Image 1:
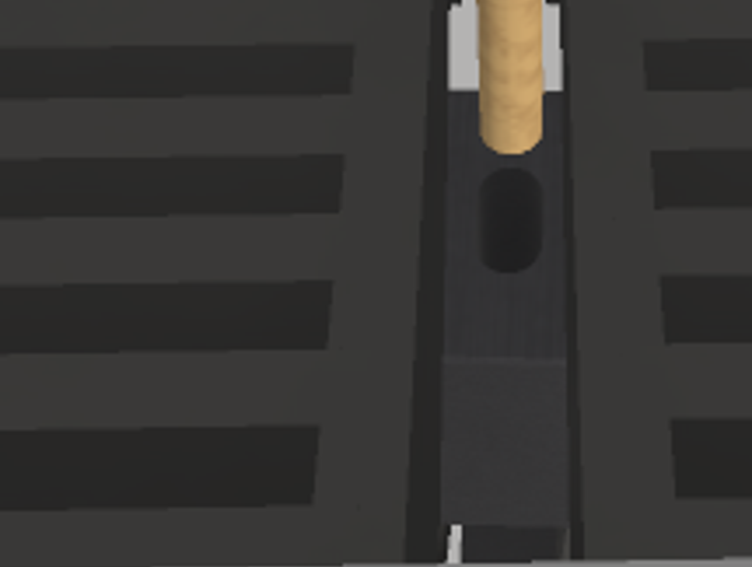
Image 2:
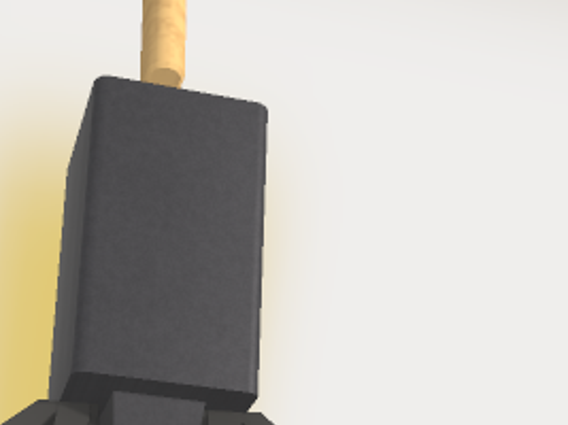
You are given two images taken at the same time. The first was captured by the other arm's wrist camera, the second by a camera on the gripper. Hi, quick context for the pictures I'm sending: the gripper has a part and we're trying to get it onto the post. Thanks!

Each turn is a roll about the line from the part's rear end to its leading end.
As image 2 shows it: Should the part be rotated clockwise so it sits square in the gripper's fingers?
no

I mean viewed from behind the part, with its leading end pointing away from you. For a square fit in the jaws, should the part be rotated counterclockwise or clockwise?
counterclockwise

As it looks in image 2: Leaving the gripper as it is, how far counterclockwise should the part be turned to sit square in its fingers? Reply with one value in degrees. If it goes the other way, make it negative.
11

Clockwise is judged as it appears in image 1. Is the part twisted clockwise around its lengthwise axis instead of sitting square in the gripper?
no
